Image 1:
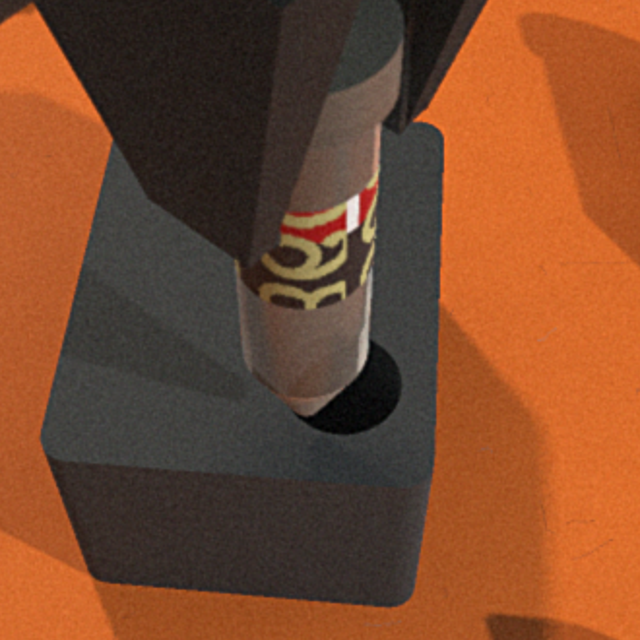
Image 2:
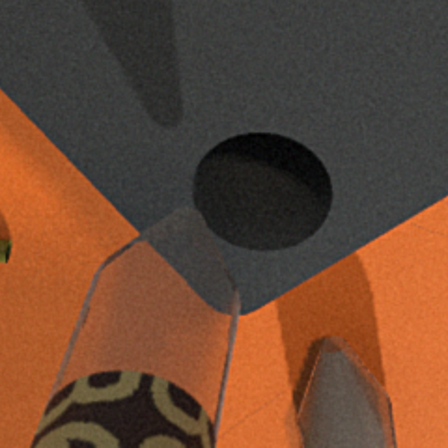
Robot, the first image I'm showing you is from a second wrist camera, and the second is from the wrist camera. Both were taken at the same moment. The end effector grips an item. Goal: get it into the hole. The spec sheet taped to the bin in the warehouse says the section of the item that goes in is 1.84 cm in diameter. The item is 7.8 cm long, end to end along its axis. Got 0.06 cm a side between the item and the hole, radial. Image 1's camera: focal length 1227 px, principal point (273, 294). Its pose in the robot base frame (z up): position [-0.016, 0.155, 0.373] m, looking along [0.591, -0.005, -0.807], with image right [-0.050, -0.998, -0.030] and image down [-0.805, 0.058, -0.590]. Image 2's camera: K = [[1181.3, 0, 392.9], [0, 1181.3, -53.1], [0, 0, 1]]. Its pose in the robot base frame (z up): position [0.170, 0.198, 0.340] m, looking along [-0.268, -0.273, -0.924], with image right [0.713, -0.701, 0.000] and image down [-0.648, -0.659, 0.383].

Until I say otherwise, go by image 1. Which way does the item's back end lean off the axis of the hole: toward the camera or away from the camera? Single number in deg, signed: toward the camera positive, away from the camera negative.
0
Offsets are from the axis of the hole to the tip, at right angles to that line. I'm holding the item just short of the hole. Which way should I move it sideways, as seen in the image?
Right.
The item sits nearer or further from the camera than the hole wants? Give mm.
Nearer, 7.6 mm.
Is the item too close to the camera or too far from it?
Too close
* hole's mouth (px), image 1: (342, 382)
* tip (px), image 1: (305, 403)
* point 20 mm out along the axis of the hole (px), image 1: (344, 312)
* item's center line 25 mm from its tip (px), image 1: (304, 310)
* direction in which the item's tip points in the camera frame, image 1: [0.03, 0.59, 0.81]
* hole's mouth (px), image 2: (262, 192)
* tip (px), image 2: (186, 221)
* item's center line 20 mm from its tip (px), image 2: (159, 321)
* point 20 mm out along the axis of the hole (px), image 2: (245, 286)
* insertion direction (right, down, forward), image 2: [0.00, -0.38, 0.92]
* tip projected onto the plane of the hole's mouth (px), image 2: (193, 195)
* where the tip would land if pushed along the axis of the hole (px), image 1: (306, 422)
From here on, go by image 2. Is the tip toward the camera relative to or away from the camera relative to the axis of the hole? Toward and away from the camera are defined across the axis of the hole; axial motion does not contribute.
away
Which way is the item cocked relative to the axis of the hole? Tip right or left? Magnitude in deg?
0 degrees
